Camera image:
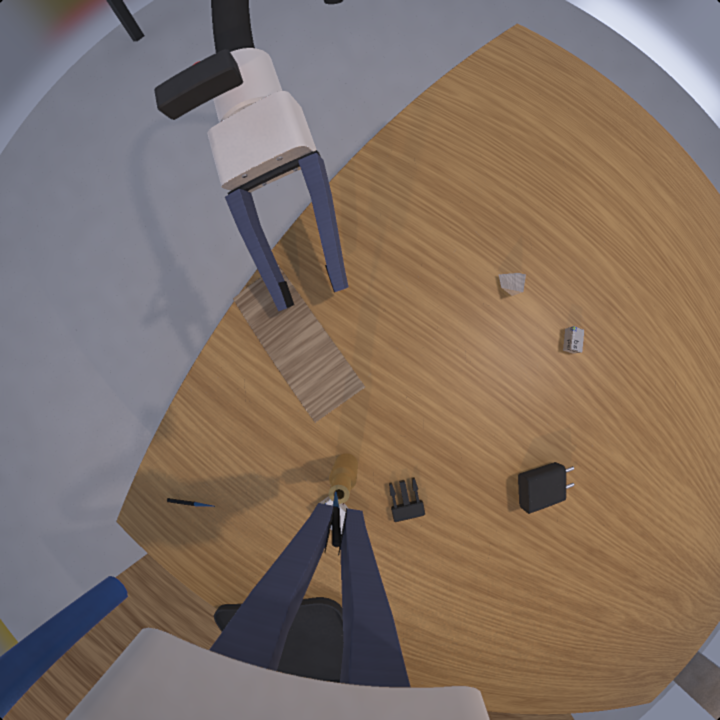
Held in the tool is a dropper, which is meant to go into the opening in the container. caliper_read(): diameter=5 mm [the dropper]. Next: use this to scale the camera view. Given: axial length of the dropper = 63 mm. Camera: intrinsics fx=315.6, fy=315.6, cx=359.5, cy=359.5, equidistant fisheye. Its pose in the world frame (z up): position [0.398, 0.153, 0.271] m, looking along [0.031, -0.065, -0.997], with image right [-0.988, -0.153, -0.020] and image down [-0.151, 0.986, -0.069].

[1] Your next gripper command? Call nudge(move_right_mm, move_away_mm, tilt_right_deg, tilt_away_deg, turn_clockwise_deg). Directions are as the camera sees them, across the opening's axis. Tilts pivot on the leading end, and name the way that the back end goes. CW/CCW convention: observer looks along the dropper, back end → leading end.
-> nudge(2.6, 0.9, -7, -4, 0)

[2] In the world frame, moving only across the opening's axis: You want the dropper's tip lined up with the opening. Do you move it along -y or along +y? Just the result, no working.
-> +y

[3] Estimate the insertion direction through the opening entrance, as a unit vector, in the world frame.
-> [0.00, 0.00, -1.00]

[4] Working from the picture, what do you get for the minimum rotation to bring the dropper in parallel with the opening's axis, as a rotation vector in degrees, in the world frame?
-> [5, 6, 0]

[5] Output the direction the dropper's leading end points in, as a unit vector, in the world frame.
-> [0.11, -0.09, -0.99]

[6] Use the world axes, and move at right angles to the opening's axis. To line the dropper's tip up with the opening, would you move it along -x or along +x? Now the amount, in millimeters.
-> -x, 2.5 mm

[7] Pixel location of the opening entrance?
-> (339, 494)

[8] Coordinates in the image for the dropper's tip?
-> (335, 492)

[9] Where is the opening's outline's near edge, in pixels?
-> (340, 489)

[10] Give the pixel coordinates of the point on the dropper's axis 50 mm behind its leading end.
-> (336, 531)

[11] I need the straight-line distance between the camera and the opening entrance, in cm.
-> 22.3 cm

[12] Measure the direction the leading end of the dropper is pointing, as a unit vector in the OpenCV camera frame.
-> [-0.08, -0.04, 1.00]

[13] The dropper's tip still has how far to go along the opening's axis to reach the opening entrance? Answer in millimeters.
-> 0.2 mm

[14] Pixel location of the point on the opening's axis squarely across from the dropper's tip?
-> (339, 494)

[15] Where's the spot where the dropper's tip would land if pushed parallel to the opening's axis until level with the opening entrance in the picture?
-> (335, 492)
